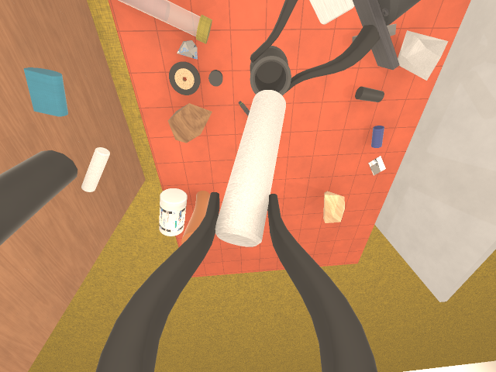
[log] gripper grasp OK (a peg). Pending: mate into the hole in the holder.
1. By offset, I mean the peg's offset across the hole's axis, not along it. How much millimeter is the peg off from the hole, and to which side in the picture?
2.6 mm to the left

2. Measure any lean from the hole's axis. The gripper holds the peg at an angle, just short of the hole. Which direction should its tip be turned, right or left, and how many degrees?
Left, 13 degrees

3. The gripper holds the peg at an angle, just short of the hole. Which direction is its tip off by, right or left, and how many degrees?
Right, 13 degrees

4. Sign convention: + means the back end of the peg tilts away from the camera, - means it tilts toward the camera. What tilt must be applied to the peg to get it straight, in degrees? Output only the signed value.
-18

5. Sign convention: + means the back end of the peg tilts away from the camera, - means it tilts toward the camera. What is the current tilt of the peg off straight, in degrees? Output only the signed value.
+18

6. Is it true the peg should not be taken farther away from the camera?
Yes

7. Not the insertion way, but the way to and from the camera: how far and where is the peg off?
8.0 mm too far from the camera

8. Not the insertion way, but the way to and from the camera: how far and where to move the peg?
8.0 mm closer to the camera
